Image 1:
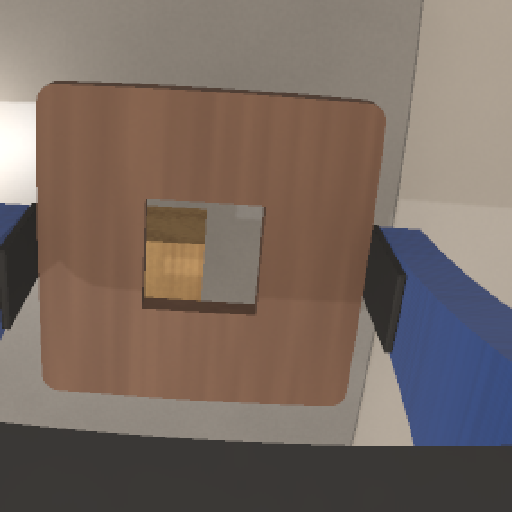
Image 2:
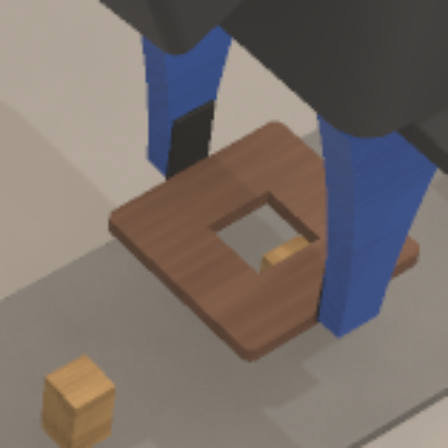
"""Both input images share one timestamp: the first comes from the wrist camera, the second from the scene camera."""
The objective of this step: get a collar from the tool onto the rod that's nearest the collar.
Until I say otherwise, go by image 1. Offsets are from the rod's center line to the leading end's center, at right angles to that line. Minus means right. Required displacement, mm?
5.0 mm
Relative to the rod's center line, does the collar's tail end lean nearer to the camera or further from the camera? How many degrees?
1.6 deg nearer
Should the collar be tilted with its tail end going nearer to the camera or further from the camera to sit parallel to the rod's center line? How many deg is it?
1.6 deg further
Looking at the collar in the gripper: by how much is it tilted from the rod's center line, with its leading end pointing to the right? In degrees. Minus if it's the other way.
-0.2
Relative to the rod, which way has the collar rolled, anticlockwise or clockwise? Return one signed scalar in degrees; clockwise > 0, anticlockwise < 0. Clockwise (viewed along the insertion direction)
-0.2
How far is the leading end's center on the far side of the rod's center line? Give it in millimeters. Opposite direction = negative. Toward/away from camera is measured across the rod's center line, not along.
-6.9
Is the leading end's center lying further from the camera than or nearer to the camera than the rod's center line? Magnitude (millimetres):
6.9 mm nearer
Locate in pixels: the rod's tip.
[169, 273]
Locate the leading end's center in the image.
[202, 249]
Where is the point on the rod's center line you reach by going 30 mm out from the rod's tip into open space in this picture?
[153, 368]
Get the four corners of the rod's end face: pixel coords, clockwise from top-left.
[136, 240], [204, 244], [200, 305], [134, 301]
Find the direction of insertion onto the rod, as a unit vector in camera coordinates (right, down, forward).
[0.02, -0.36, 0.93]
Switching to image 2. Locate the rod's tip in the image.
[297, 259]
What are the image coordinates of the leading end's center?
[261, 244]
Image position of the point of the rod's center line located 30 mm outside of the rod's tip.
[314, 166]
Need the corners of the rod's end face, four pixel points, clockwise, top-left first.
[262, 255], [299, 234], [331, 264], [294, 285]
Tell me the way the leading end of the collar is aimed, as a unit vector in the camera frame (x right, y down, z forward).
[0.02, 0.57, 0.82]
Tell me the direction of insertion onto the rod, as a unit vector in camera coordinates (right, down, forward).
[-0.01, 0.58, 0.82]
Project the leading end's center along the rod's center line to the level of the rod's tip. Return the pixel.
[259, 258]
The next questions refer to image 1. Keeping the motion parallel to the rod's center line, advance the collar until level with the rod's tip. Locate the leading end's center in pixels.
[203, 238]
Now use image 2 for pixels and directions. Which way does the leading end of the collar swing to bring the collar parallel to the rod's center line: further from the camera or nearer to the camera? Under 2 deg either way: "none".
none
